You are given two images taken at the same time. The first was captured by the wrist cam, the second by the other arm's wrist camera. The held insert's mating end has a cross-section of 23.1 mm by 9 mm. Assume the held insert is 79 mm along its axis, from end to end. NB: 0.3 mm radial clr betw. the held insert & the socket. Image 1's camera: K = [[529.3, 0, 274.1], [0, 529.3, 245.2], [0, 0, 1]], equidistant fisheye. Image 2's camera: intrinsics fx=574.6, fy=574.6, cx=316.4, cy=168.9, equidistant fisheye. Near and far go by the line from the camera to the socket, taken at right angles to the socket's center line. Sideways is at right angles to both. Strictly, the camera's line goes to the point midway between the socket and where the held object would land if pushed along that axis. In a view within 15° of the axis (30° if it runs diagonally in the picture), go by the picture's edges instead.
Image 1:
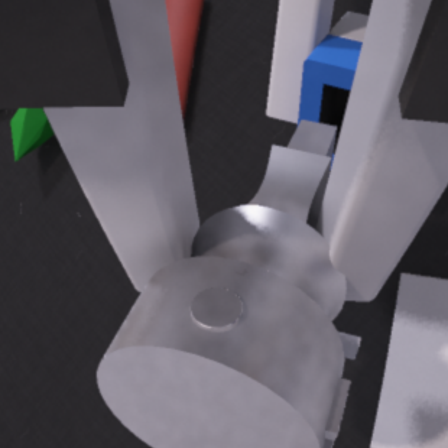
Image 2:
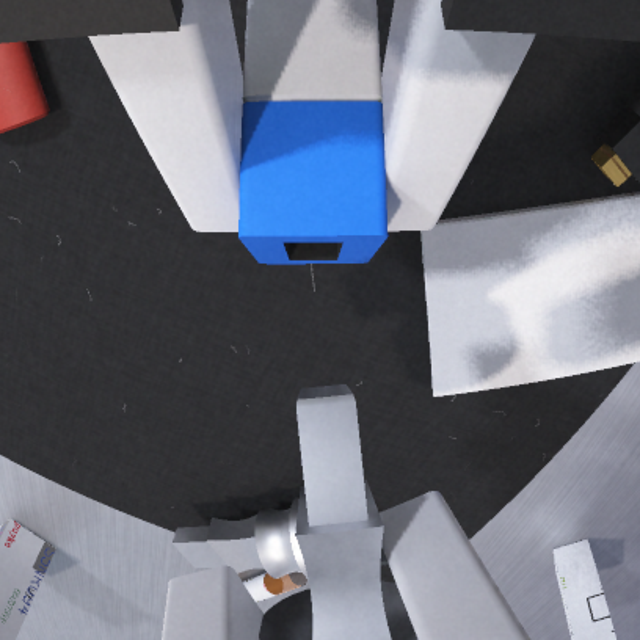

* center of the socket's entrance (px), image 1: (334, 121)
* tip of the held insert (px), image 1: (315, 159)
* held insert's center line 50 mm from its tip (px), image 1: (257, 299)
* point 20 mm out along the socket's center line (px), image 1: (313, 156)
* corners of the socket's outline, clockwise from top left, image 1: (323, 83), (355, 91), (344, 157), (315, 149)
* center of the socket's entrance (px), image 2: (313, 252)
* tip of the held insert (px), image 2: (324, 391)
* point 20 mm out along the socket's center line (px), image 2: (314, 363)
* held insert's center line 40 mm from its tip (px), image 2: (346, 600)
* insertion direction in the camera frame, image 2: [-0.01, -0.96, 0.27]
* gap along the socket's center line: 24.6 mm
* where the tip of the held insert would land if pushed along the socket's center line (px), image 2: (323, 250)
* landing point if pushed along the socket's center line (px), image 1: (340, 115)
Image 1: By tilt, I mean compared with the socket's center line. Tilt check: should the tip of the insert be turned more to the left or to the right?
right
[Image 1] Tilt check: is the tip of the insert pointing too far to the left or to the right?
left
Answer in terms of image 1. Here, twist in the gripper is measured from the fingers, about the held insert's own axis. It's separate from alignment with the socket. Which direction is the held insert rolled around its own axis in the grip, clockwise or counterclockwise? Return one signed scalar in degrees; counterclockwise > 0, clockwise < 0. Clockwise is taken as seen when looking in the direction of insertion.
-0.3
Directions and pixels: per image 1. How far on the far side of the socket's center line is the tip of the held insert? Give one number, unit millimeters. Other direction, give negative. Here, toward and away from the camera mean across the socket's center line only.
-3.2
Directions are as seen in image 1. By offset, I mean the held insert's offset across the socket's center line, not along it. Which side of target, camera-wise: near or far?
Near.
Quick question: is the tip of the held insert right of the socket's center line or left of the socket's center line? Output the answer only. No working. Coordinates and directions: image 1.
right
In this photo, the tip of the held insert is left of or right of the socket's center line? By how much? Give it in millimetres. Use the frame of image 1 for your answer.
right, 0.7 mm
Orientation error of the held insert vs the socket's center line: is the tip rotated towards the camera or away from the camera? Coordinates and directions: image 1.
away
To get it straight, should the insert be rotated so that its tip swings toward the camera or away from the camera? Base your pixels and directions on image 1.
Toward the camera
